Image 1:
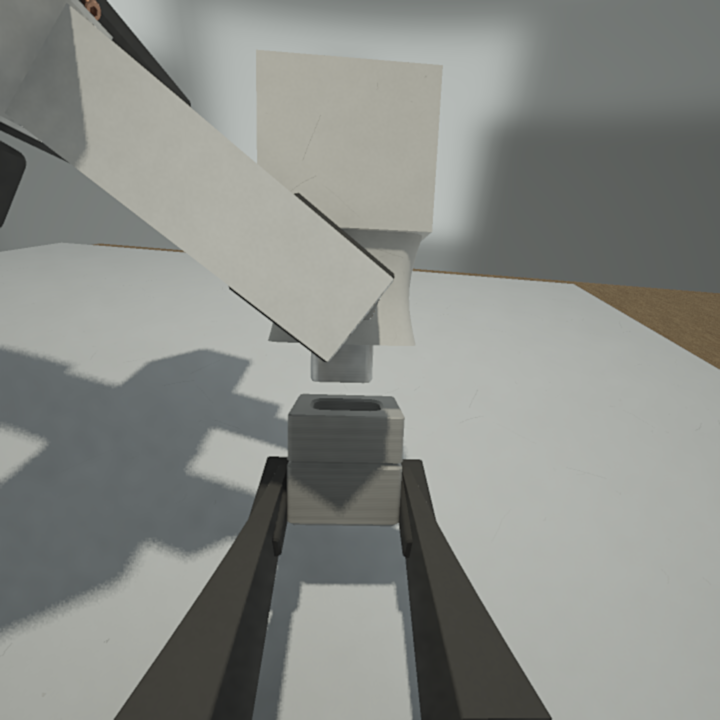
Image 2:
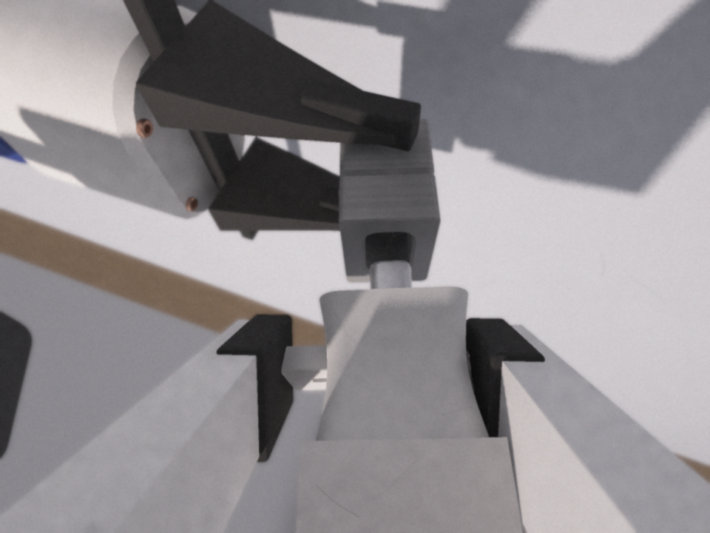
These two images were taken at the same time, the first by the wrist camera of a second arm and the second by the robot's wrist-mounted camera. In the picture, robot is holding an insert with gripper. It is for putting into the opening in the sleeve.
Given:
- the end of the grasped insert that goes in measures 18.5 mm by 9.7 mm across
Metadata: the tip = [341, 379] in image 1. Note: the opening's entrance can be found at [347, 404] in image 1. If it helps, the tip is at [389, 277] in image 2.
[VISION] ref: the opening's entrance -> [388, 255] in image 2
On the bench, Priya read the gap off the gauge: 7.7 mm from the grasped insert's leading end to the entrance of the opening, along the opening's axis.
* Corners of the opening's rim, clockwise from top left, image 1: [315, 398], [378, 399], [382, 410], [310, 408]
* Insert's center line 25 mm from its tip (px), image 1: [343, 296]
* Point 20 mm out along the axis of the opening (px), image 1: [349, 339]
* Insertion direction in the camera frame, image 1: [-0.04, 0.99, 0.14]
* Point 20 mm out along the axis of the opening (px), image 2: [392, 326]
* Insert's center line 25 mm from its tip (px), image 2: [395, 377]
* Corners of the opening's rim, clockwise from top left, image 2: [364, 234], [414, 233], [408, 272], [366, 274]
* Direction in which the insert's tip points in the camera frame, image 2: [-0.01, -0.88, 0.48]
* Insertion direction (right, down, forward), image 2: [-0.01, -0.88, 0.48]
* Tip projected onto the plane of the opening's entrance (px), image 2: [388, 251]
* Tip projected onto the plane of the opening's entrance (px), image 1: [340, 403]
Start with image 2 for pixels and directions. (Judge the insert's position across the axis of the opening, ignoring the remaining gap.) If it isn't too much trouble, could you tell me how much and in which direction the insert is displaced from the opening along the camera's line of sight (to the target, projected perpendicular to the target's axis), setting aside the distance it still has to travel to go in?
1.9 mm toward the camera
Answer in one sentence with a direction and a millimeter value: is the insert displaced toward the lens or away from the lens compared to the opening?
It is displaced 1.9 mm toward the lens.
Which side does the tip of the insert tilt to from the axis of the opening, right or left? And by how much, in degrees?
0 degrees
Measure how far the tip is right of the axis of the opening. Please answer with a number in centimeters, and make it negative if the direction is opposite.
0.01
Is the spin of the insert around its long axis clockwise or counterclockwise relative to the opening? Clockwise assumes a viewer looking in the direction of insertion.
Counterclockwise
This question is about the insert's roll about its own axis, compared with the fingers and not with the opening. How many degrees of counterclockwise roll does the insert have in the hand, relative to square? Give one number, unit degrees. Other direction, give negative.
1
